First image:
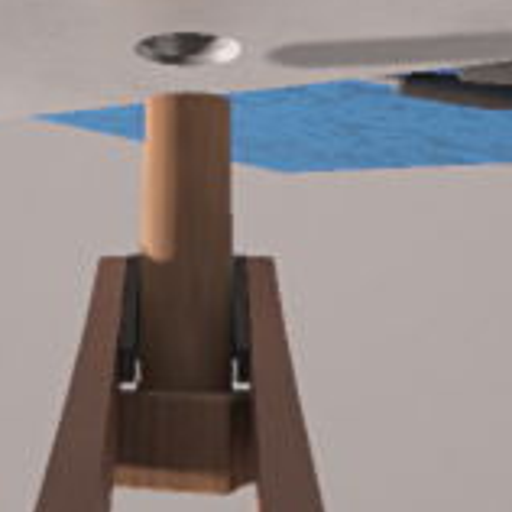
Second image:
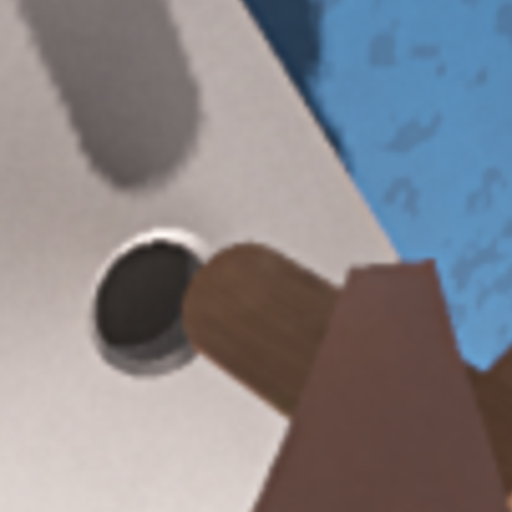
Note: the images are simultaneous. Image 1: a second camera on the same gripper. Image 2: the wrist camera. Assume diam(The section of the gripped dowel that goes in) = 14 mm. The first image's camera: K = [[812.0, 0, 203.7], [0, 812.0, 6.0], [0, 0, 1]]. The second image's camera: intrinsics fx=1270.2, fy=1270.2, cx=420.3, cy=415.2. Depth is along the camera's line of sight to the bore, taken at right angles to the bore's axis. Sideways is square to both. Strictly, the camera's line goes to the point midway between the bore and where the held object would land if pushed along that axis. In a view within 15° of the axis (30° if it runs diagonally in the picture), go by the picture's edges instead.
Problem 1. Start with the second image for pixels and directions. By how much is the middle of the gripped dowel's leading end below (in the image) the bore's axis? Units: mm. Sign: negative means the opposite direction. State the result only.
-4.9
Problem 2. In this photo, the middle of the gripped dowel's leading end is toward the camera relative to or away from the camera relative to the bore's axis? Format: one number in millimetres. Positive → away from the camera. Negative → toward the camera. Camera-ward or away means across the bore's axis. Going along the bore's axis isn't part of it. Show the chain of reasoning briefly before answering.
The second image: tip at [240, 304], bore at [159, 305]
The first image: tip at [189, 103], bore at [187, 50]
Let g be the gap along the axis, d the offset away from the second image's camera, and s the offset downward in the second image
s ≈ -4.9 mm
In the second image it looks 6.9 mm out along the axis: 0.56 g + 0.83 d + 0.03 s = 6.9
In the first image it looks 8.7 mm out along the axis: 0.95 g + 0.2 d - 0.24 s = 8.7
Solving: g = 7.1 mm, d = 3.7 mm
Answer: 3.7
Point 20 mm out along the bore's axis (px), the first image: [186, 176]
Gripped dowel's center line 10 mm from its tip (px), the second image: [290, 337]
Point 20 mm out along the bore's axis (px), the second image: [256, 371]
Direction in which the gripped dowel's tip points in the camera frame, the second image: [-0.60, -0.40, 0.69]
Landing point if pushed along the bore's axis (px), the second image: [207, 283]
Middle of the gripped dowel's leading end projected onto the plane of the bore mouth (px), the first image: [189, 61]
